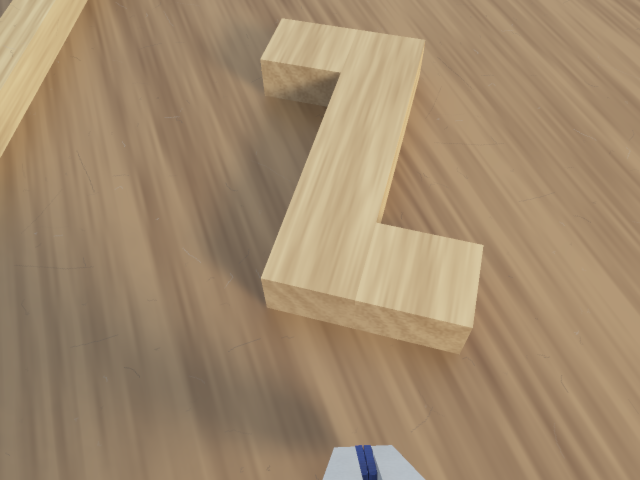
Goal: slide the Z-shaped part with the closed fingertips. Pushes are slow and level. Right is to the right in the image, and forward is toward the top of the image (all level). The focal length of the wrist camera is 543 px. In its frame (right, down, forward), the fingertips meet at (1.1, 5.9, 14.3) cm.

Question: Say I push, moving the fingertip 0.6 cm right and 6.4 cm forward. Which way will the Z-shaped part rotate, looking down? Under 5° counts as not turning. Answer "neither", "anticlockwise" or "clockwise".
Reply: neither
